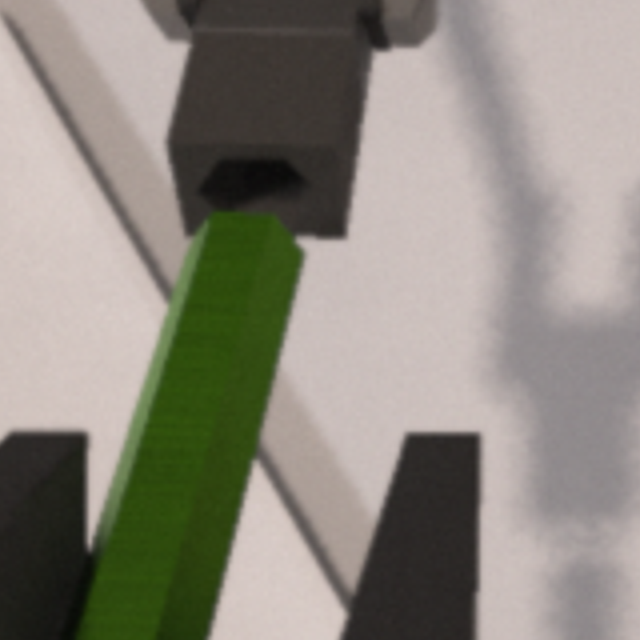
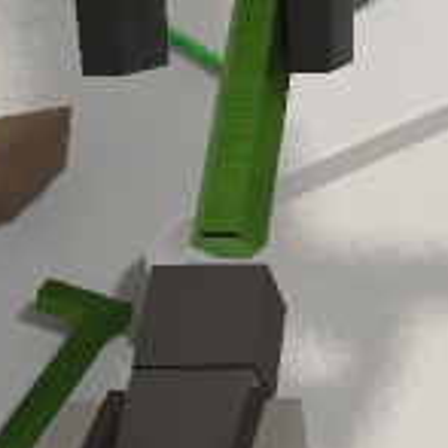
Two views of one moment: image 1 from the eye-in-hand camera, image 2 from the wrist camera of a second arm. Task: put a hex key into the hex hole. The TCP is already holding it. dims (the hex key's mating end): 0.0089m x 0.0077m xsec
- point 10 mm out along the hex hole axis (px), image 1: (237, 299)
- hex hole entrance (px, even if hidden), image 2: (221, 286)

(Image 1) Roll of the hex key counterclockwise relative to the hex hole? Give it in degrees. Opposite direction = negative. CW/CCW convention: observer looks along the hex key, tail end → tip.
0
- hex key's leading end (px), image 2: (227, 248)
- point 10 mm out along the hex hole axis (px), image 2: (233, 209)
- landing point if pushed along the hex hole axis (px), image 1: (258, 193)
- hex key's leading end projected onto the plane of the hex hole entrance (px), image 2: (221, 287)
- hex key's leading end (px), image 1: (248, 244)

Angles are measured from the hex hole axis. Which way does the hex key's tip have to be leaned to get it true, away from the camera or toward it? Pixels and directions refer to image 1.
Toward

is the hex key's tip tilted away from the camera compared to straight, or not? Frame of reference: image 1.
yes
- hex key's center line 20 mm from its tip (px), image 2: (252, 97)
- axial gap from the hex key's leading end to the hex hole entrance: 4.9 mm
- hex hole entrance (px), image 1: (258, 192)

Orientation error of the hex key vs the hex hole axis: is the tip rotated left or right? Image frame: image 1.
right

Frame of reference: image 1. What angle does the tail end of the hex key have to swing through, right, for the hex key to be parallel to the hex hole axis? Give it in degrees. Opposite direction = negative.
+4

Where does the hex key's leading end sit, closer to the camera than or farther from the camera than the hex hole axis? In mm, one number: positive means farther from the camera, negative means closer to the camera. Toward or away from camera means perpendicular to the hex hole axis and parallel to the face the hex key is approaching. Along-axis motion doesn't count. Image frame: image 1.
+0.1
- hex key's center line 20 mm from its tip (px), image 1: (185, 465)

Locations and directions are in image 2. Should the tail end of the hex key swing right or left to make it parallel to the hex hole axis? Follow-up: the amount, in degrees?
0°
